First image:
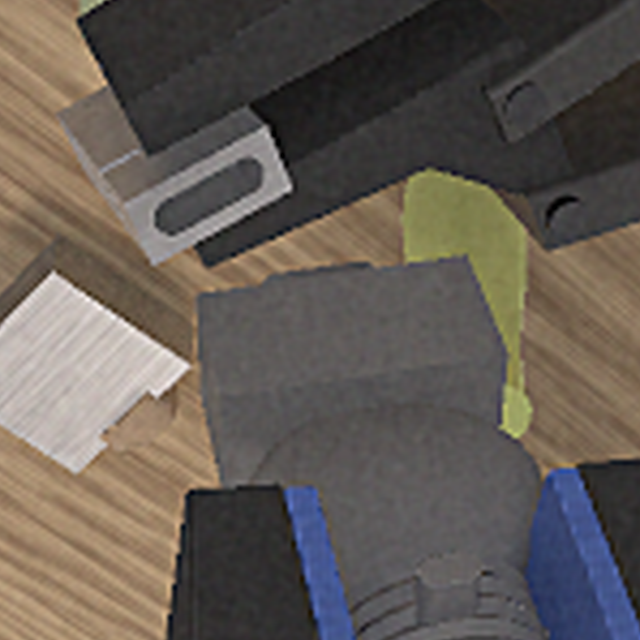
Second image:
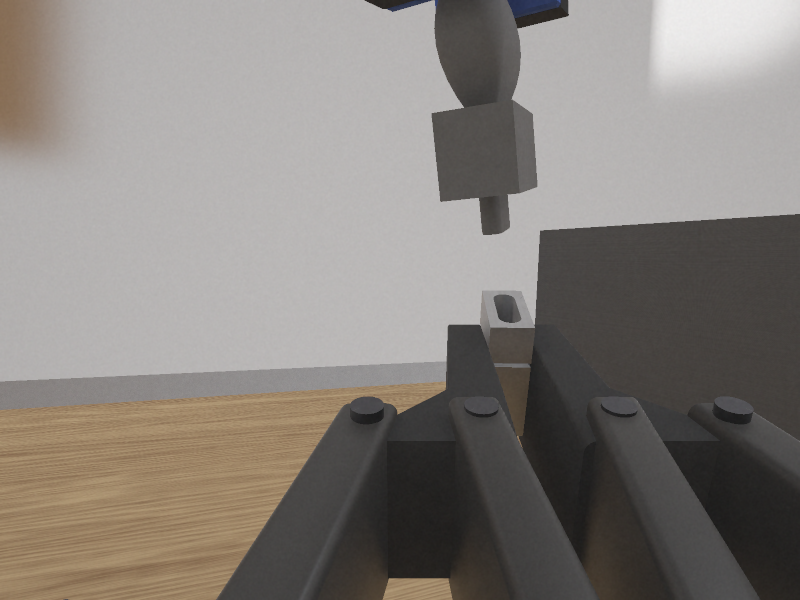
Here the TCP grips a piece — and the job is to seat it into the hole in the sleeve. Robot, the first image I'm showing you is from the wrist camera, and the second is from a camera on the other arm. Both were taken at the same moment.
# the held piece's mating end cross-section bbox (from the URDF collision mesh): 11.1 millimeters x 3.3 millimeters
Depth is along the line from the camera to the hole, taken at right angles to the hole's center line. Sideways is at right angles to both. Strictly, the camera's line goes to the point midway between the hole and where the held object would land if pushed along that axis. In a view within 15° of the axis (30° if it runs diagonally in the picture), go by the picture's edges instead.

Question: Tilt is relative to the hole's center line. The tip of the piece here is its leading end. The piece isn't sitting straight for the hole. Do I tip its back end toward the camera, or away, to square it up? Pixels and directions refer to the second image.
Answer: Toward

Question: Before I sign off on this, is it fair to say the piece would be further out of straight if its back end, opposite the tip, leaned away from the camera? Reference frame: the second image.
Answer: Yes

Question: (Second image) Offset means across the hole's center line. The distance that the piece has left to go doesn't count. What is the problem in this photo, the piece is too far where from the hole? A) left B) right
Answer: A

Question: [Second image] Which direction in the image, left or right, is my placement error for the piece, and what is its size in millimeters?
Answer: Left, 2.8 mm

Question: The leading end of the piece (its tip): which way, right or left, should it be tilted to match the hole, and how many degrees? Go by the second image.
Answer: Left, 9.1°

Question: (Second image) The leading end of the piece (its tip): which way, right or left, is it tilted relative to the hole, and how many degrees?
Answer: Right, 9.1°

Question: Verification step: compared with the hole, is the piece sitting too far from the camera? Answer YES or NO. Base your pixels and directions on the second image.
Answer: NO

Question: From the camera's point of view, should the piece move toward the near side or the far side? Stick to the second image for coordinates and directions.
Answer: Toward the far side.
